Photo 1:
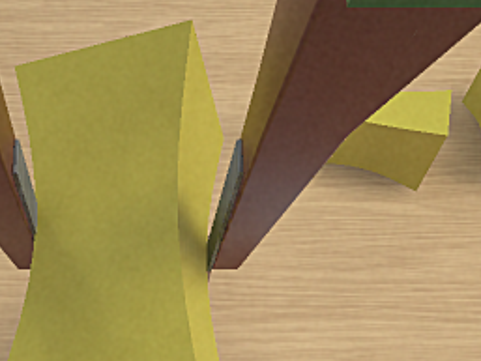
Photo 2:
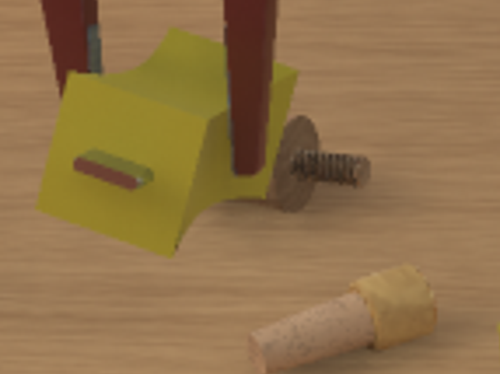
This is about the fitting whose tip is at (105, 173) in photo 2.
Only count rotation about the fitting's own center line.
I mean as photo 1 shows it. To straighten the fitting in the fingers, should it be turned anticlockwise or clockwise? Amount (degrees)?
clockwise, 18 deg

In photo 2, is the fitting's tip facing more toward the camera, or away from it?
toward

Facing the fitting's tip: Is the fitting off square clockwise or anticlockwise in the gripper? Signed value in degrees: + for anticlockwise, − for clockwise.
-18

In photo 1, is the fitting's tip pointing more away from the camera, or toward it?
away

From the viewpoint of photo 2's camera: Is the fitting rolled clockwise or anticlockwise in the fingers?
clockwise
